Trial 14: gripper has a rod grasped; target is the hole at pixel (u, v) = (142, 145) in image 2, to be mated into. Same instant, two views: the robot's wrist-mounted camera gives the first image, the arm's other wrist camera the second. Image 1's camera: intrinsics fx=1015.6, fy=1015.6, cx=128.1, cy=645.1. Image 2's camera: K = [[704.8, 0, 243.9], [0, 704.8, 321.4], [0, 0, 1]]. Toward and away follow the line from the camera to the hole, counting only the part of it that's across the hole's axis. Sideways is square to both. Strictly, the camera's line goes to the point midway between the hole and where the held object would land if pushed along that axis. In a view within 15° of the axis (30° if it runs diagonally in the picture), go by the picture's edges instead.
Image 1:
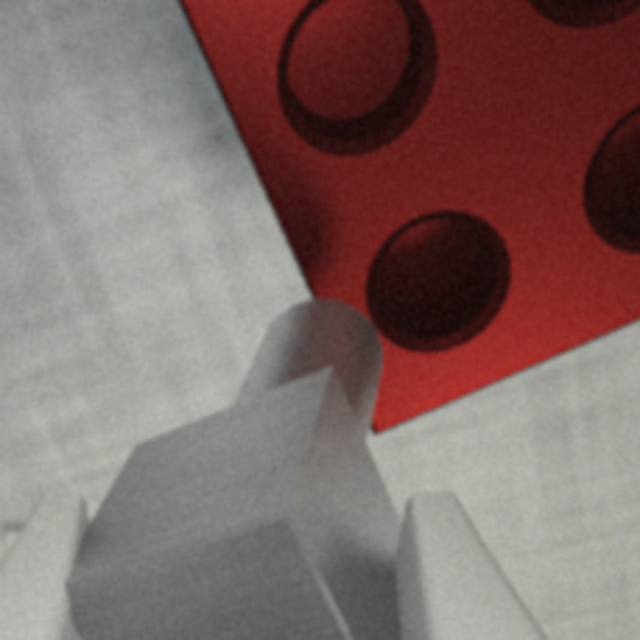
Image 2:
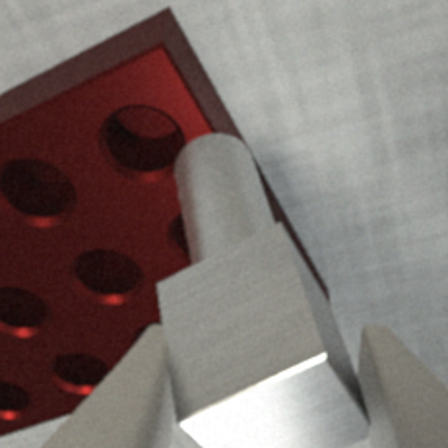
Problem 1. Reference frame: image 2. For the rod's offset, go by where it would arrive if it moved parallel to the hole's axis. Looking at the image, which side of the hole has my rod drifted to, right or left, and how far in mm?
Right, 20.3 mm
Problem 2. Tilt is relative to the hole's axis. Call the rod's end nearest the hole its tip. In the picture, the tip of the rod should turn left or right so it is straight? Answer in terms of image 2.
right
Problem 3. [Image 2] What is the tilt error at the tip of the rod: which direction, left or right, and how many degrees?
Left, 10°
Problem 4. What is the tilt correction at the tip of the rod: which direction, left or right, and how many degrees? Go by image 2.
Right, 10°
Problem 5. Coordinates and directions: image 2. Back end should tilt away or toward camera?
away
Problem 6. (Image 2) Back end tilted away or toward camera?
toward
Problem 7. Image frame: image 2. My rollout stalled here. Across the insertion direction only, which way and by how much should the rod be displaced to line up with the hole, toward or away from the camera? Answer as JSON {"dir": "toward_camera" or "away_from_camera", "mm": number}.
{"dir": "away_from_camera", "mm": 9.1}
